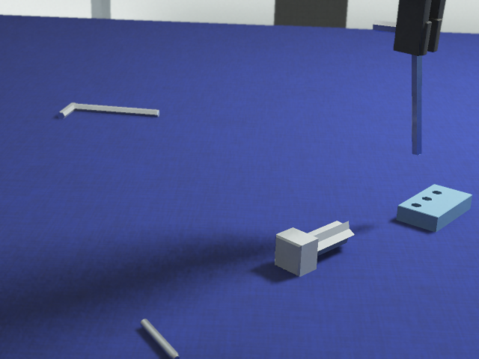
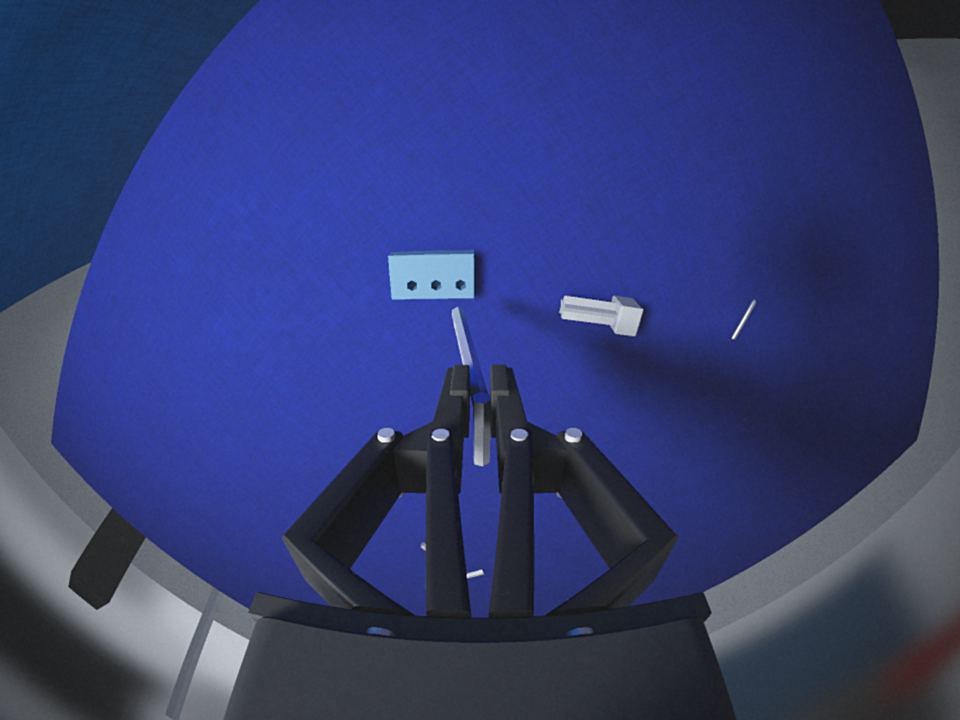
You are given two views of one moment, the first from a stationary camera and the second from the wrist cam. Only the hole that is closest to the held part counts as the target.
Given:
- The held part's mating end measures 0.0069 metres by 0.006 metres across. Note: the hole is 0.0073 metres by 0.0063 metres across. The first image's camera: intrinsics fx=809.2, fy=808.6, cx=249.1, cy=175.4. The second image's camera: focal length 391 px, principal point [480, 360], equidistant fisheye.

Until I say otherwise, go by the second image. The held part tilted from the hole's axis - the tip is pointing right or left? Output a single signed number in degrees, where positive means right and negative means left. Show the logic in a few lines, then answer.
Tip at [457, 312]
50 mm back along its center line: [470, 361]
If it were straight, that would be at [451, 358]
The difference has a component of 19.2 px right
At about 2.42 px/mm, that's 19.2 / 2.42 = 7.9 mm
Its rear end leans asin(7.9 / 50) = 9° that way, so its tip points left
So: -9

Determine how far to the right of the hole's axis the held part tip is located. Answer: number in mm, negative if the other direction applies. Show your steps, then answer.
Tip at [457, 312], hole at [460, 285]
Gap along the axis ≈ 34.6 mm
Pushed straight in, it lands at [460, 290]
Its miss has a component of 1.0 px right
Scale that way ≈ 1.65 px/mm
Offset = 1.0 / 1.65 = 0.6 mm
So: 0.6

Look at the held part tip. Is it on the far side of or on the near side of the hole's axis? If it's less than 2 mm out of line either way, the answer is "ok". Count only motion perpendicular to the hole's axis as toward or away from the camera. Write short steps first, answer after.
The second image: tip at [457, 312], hole at [460, 285]
The first image: tip at [416, 153], hole at [416, 205]
Let g be the gap along the axis, d the offset away from the second image's camera, and s the offset to the right in the second image
s ≈ 0.6 mm
In the second image it looks 14.5 mm out along the axis: 0.32 g + 0.95 d = 14.5
In the first image it looks 32.6 mm out along the axis: 0.93 g + 0.21 d - 0.31 s = 32.6
Solving: g = 34.4 mm, d = 3.7 mm
So: Far side
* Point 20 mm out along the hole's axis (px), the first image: [419, 176]
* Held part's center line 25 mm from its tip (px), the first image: [416, 116]
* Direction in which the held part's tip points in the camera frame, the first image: [0.09, 0.89, 0.44]
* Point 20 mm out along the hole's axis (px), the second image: [458, 296]
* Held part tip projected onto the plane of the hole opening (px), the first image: [411, 203]
